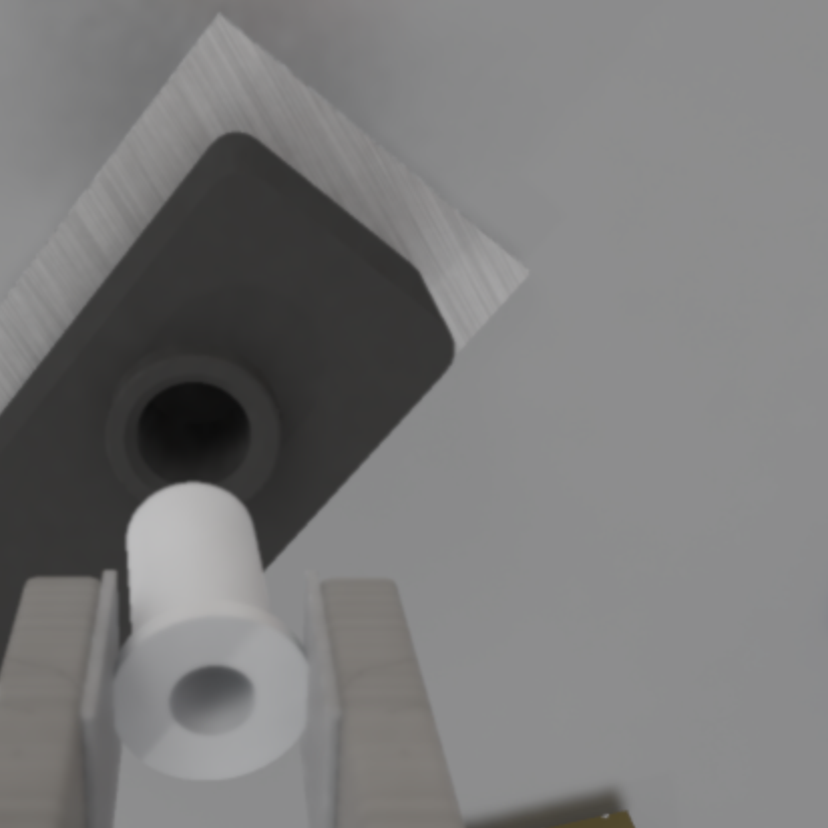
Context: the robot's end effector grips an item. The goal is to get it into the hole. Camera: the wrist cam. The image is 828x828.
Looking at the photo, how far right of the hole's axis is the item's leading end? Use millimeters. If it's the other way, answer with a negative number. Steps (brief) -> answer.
Tip at (190, 538), hole at (193, 440)
Gap along the axis ≈ 25.1 mm
Pushed straight in, it lands at (193, 437)
Its miss has a component of 0.0 px right
Scale that way ≈ 8.83 px/mm
Offset = 0.0 / 8.83 = 0.0 mm
Answer: 0.0
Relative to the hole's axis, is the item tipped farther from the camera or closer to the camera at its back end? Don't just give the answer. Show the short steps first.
If it were straight, the item would be seen about 27° from end-on
It's seen about 31° from end-on
Its back end leans 31 - 27 = 4° farther from the camera, so its tip points closer to the camera
Answer: Farther
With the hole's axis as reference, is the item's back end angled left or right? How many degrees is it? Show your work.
Tip at (190, 538)
20 mm back along its center line: (207, 663)
If it were straight, that would be at (187, 649)
The difference has a component of 20.9 px right
At about 12.11 px/mm, that's 20.9 / 12.11 = 1.7 mm
Its back end leans asin(1.7 / 20) = 5° that way, so its tip points left
Answer: Right, 5°
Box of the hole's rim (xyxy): [135, 385, 251, 492]
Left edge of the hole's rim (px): (135, 438)
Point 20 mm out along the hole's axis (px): (191, 518)
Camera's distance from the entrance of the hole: 15.2 cm
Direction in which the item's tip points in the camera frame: [-0.08, -0.46, 0.88]
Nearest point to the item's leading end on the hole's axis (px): (190, 541)
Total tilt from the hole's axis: 6°
